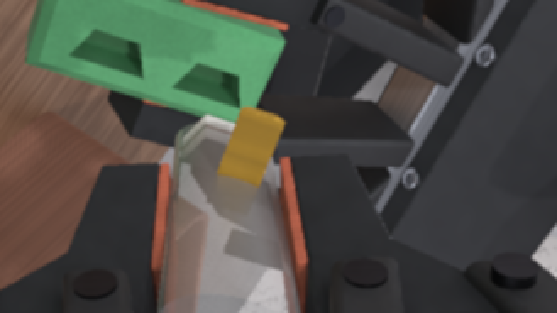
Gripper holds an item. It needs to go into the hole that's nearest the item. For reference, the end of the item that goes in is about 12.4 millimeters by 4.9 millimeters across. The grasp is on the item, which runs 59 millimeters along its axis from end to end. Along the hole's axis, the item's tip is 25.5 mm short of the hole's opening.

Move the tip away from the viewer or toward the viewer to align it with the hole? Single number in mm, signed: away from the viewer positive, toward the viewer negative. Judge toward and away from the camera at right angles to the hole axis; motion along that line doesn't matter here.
4
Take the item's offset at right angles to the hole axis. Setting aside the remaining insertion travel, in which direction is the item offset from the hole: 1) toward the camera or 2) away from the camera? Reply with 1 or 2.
1
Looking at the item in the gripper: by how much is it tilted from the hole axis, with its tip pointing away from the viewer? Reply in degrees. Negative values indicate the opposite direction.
10.8
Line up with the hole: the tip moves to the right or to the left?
Right
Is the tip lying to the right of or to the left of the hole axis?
Left
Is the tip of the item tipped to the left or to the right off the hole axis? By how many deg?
Right, 5.9 degrees
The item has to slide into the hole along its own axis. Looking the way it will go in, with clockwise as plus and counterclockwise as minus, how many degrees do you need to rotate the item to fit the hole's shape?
+2.8°
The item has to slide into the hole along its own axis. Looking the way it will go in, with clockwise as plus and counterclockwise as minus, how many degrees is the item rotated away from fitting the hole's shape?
-2.8°
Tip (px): [223, 132]
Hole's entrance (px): [212, 84]
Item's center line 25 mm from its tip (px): [226, 195]
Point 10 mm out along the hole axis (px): [221, 107]
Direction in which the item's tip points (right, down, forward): [0.01, -0.46, 0.89]
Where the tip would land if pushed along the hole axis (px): [200, 69]
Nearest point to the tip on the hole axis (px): [237, 148]
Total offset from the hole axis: 4 mm
